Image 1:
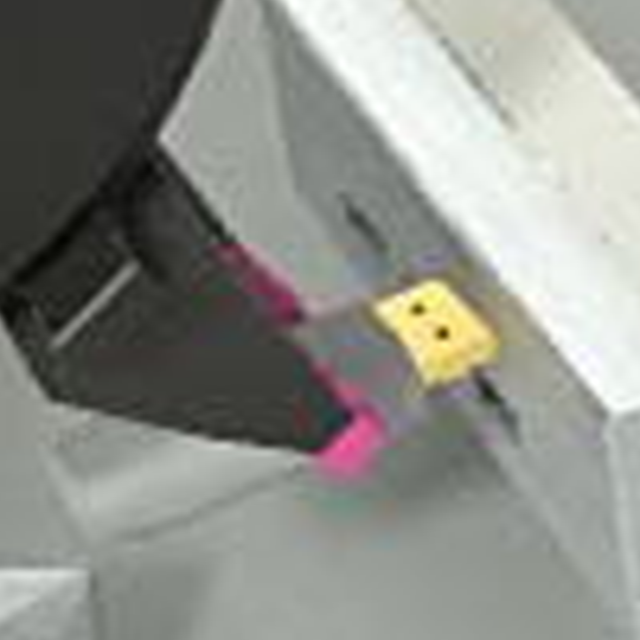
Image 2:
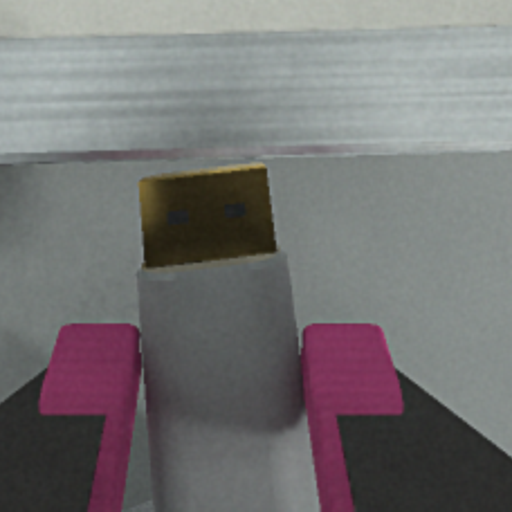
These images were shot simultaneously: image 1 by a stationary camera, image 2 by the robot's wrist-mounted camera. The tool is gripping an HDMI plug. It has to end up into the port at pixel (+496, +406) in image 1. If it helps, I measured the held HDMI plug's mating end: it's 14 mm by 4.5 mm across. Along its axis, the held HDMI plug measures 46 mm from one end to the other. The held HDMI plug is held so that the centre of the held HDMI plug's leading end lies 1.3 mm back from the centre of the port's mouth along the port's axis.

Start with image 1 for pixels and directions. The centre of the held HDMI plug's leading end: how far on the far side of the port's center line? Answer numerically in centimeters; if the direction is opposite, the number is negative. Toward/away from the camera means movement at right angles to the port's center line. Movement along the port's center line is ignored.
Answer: -0.6

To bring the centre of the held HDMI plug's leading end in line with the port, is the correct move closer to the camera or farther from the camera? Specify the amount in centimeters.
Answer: 0.6 cm farther

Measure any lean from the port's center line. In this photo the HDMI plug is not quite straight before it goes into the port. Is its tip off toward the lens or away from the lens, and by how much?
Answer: Away from the lens, 2°

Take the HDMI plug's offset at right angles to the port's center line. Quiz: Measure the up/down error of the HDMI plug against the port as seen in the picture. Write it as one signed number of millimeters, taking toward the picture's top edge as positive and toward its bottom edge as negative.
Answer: +9 mm

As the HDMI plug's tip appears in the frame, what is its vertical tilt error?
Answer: Tip tilted up

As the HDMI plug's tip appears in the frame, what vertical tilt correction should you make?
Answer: Tip tilted down

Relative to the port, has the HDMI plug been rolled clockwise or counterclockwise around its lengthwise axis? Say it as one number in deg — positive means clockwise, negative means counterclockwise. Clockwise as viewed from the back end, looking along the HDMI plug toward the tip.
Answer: 0

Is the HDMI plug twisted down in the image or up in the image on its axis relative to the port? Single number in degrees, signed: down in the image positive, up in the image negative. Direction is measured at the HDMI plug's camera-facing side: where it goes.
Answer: 0

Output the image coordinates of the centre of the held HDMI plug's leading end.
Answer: [470, 323]

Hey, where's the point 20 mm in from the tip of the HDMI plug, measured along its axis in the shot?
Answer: [301, 397]

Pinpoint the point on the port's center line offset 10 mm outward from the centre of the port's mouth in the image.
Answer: [408, 433]

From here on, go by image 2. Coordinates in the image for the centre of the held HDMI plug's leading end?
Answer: [202, 170]

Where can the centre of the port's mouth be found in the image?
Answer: [203, 159]

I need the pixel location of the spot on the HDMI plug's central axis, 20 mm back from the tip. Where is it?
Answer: [223, 369]

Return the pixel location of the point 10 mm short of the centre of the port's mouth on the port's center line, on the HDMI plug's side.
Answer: [204, 242]

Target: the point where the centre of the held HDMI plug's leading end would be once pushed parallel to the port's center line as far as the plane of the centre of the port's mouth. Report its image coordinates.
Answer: [202, 158]

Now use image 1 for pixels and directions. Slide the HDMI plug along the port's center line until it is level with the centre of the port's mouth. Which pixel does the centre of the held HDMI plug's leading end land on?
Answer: [482, 319]

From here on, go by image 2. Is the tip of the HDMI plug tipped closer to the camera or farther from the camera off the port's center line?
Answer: Closer

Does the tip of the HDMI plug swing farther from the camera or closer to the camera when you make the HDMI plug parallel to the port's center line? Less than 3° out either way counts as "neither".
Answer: Farther
